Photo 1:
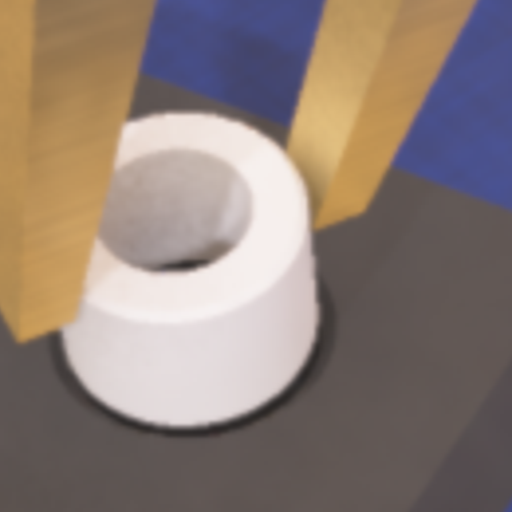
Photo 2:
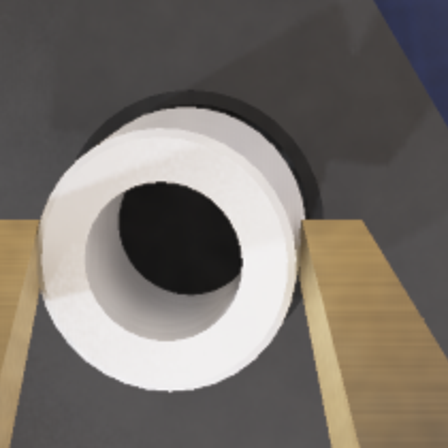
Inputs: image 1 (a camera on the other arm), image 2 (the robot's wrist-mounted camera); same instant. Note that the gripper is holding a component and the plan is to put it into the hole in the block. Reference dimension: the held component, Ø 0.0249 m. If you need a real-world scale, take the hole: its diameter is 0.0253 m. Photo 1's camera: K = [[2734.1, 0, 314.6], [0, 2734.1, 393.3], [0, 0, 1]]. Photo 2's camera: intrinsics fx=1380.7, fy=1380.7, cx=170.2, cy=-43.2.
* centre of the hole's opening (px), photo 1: (192, 328)
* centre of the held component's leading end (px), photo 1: (190, 320)
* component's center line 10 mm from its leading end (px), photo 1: (180, 257)
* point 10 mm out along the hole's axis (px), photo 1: (185, 259)
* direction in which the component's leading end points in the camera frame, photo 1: [0.05, 0.57, 0.82]
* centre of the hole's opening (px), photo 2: (190, 223)
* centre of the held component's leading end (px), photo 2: (188, 224)
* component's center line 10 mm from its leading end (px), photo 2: (174, 244)
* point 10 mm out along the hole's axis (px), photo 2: (182, 236)
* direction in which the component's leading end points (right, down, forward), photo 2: [0.15, -0.01, 0.99]
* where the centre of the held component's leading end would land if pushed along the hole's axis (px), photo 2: (188, 222)
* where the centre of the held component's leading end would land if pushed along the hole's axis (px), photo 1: (191, 328)
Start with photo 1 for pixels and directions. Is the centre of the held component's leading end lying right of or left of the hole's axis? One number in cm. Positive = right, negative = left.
-0.02
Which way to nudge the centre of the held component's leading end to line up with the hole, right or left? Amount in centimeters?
0.02 cm right
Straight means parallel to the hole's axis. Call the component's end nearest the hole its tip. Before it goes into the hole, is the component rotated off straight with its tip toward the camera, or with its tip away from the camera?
It's rotated with its tip away from the camera.
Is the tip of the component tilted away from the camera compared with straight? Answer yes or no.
yes
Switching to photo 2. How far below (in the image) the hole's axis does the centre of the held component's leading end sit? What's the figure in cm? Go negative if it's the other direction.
0.00
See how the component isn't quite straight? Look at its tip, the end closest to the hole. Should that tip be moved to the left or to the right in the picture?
Left
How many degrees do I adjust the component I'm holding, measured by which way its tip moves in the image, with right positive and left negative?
-3°
